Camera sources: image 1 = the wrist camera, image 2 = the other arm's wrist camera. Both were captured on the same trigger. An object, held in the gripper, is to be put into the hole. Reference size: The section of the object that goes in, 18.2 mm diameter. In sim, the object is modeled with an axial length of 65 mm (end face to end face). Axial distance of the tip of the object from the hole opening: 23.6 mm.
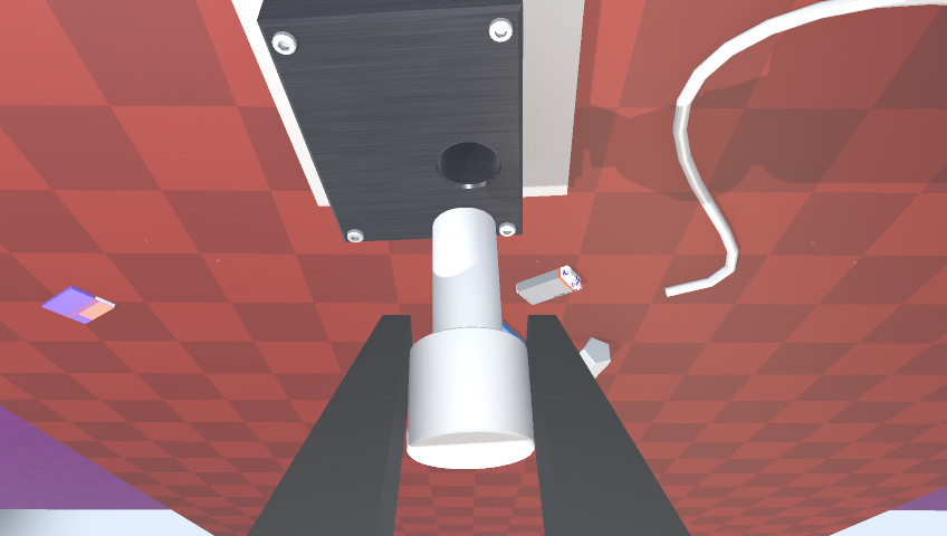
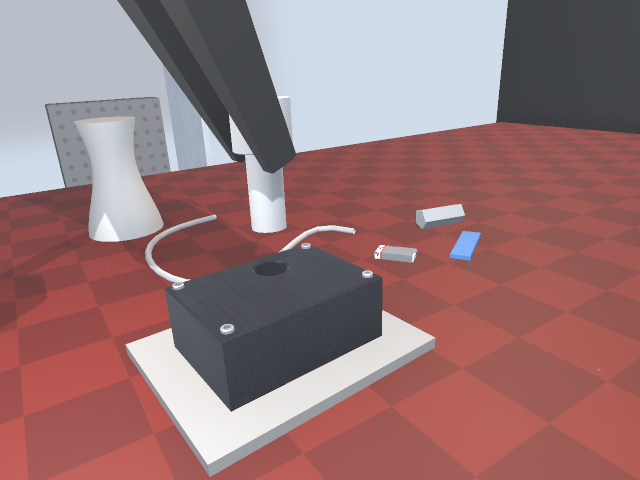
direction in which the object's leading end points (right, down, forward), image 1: [-0.03, -0.84, 0.55]
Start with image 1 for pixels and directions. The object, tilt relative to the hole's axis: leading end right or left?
left
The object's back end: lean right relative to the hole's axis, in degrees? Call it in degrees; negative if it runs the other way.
1.8
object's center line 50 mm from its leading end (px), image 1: [469, 390]
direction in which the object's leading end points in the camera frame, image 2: [0.04, 0.94, 0.33]
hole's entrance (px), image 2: [270, 267]
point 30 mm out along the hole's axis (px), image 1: [468, 244]
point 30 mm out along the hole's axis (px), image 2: [266, 215]
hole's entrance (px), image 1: [468, 166]
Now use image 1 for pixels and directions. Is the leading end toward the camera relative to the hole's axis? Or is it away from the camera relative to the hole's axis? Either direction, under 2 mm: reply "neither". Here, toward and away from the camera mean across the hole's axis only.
neither
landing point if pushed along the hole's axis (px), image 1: [464, 167]
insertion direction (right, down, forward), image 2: [0.04, 0.93, 0.36]
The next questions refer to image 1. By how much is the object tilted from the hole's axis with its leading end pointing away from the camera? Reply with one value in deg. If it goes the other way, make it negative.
-1.1
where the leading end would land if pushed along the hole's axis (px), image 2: [272, 268]
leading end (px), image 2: [269, 227]
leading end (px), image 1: [464, 227]
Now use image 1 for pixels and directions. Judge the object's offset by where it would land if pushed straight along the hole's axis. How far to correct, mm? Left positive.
-1.3 mm
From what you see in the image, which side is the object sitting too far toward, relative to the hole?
The left
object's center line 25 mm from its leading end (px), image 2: [265, 180]
